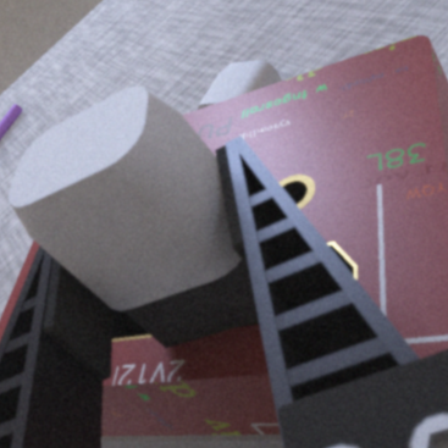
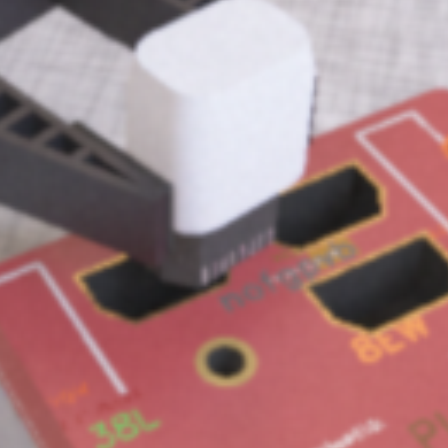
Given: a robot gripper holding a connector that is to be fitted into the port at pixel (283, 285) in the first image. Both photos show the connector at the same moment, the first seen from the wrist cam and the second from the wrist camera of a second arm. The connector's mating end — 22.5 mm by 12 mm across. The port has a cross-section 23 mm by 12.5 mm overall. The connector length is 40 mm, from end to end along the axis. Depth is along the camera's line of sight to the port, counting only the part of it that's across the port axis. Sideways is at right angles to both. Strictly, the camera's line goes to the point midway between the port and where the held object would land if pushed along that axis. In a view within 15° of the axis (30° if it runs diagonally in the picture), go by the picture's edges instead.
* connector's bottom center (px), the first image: (224, 300)
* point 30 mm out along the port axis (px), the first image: (185, 162)
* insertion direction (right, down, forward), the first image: [0.56, 0.67, 0.49]
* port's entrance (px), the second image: (161, 276)
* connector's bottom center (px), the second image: (212, 244)
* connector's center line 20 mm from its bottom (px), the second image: (217, 150)
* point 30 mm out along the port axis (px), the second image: (161, 133)
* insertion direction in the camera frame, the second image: [0.00, 0.70, 0.71]
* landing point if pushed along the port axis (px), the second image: (212, 246)
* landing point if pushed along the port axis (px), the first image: (226, 301)
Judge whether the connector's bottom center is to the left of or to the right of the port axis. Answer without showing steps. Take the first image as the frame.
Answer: left
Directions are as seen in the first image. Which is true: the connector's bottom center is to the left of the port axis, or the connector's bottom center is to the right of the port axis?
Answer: left
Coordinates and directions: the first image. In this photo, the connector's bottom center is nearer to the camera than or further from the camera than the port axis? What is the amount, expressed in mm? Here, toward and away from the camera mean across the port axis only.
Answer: 5.2 mm further
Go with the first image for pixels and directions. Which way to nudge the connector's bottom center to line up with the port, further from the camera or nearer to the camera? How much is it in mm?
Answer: 5.2 mm nearer
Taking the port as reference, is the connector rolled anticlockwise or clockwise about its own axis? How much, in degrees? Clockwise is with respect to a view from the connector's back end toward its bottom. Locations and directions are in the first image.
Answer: 10 degrees anticlockwise
